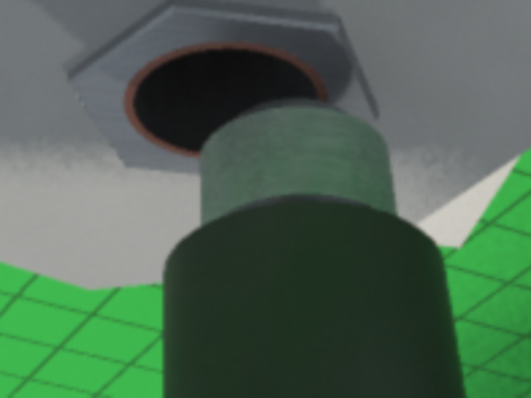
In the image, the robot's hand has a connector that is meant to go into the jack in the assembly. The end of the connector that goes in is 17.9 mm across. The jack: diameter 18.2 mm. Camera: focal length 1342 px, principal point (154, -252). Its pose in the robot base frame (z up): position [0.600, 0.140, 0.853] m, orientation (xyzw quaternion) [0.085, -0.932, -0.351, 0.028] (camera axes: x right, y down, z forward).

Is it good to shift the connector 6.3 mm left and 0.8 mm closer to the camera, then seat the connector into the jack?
Yes. It's already straight, so go ahead.
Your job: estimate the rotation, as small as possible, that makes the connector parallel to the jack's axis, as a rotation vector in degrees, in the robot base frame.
[0, 0, 0]
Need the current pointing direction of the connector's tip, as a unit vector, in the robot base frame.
[0.00, 0.00, -1.00]
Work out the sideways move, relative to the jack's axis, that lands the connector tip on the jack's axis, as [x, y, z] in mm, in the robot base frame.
[6.3, 0.8, 0.0]
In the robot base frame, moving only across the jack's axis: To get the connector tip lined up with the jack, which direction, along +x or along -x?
+x
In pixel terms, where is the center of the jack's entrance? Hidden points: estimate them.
(225, 103)
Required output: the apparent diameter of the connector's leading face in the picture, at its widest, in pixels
130
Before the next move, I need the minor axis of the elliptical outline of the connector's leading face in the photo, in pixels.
72
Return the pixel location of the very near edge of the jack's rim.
(220, 47)
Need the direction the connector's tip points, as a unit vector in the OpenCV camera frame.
[0.01, -0.66, 0.75]
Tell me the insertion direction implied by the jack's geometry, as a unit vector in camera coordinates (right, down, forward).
[0.01, -0.66, 0.75]
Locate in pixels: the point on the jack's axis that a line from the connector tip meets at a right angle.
(226, 133)
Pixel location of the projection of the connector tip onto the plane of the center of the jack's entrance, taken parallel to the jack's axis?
(289, 105)
